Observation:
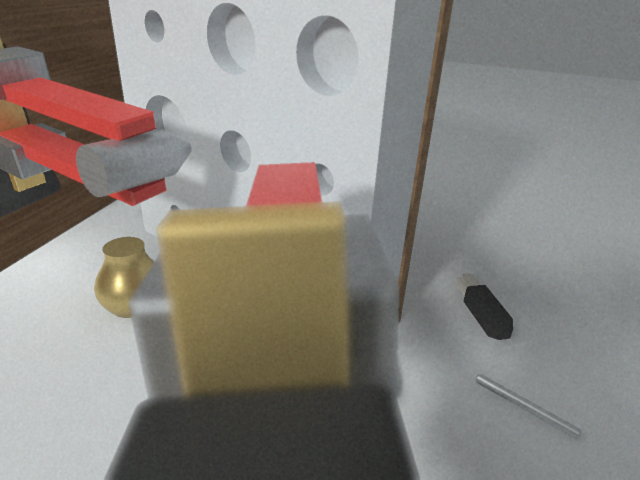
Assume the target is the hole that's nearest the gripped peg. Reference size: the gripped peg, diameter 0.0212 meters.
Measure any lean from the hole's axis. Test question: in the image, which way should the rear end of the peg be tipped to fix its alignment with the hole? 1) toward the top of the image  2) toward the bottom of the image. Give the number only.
2

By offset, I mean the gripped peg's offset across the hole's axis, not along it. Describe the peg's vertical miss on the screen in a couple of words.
Too far up

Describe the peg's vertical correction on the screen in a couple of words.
Move it down

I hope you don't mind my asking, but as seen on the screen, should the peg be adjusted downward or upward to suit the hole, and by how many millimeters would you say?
Downward, 9.5 mm
